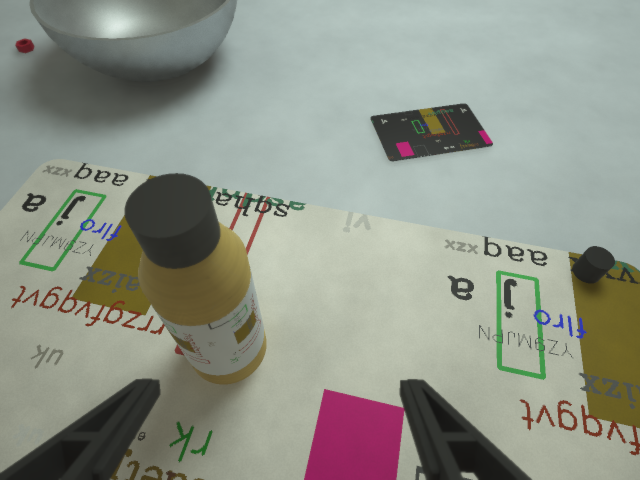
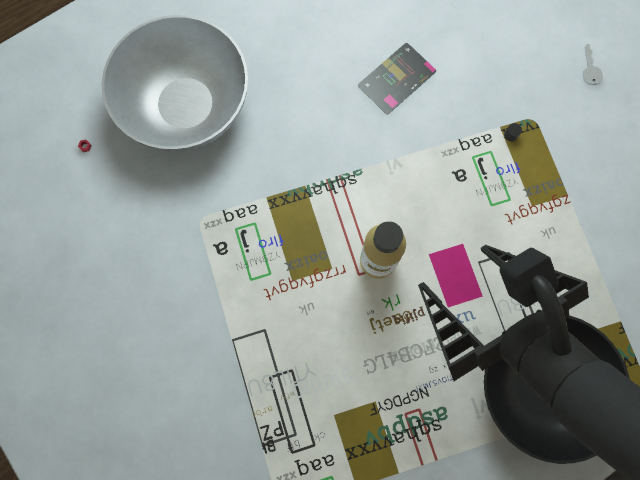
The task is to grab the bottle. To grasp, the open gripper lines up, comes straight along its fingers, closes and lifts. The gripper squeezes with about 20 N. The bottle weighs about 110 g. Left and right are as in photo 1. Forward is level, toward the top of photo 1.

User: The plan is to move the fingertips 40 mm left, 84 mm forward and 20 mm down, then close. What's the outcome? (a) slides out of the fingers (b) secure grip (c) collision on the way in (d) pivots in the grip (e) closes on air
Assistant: b
